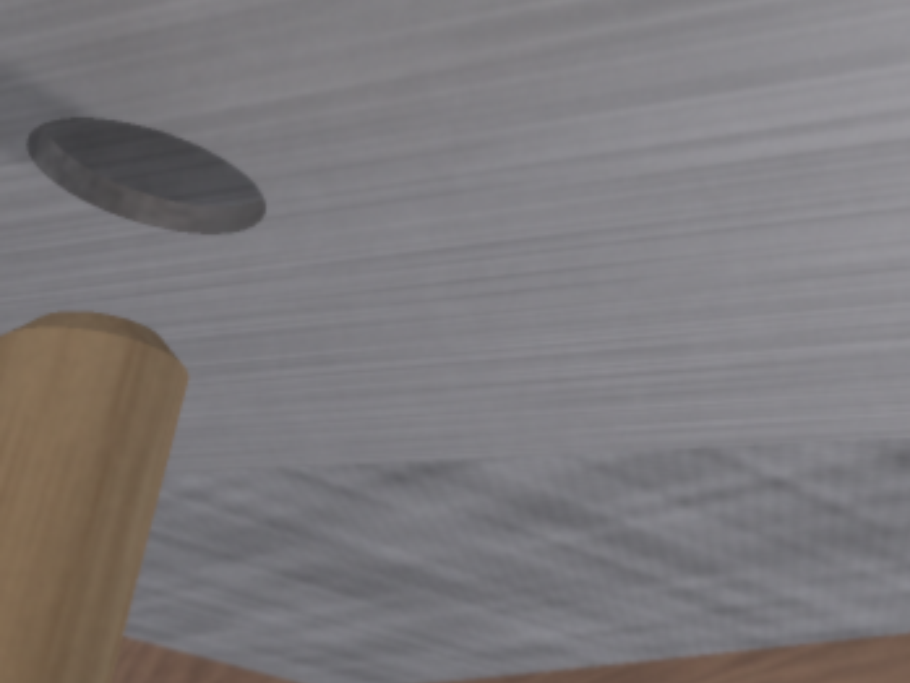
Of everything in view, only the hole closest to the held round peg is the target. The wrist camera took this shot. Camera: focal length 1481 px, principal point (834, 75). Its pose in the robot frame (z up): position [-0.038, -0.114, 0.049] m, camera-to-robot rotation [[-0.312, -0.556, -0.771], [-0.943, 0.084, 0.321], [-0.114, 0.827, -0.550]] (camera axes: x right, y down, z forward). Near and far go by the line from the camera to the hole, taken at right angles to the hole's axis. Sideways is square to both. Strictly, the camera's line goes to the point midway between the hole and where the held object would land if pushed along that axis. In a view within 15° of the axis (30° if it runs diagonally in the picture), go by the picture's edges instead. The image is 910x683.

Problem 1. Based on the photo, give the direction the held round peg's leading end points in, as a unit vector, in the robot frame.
[0.04, 0.11, -0.99]
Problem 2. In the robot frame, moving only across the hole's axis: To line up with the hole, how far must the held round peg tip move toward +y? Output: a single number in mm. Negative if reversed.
-0.5
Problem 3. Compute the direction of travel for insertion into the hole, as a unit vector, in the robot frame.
[0.00, 0.00, -1.00]
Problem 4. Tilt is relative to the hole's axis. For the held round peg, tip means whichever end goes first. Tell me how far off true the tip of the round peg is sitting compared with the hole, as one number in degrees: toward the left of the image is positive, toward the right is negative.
6°
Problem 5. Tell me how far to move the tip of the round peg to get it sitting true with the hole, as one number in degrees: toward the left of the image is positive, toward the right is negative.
-6°
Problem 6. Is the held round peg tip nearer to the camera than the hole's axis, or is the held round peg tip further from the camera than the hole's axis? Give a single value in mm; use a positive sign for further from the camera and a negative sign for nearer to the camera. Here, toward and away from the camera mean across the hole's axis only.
1.2
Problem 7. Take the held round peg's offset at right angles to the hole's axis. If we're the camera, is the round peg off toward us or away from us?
away from us
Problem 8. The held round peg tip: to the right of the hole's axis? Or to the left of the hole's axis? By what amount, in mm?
0.7 mm right
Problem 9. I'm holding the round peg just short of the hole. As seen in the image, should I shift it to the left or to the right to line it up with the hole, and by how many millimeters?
To the left, 0.7 mm
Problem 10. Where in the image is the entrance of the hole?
(148, 179)
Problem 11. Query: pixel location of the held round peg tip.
(99, 336)
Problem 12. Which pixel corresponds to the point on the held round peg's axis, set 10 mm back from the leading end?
(34, 556)
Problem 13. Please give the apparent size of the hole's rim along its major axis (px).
248
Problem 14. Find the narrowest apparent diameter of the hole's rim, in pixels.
94
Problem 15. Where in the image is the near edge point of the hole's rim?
(167, 133)
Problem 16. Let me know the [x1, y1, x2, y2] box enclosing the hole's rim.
[27, 118, 265, 234]
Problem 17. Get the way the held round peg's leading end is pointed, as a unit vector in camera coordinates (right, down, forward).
[0.00, -0.83, 0.55]
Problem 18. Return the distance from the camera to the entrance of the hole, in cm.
7.9 cm
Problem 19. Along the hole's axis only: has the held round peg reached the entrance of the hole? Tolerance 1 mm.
no
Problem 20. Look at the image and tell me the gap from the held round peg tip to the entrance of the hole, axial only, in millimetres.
7.5
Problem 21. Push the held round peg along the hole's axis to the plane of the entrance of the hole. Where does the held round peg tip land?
(159, 193)
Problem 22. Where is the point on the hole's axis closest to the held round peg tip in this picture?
(87, 323)
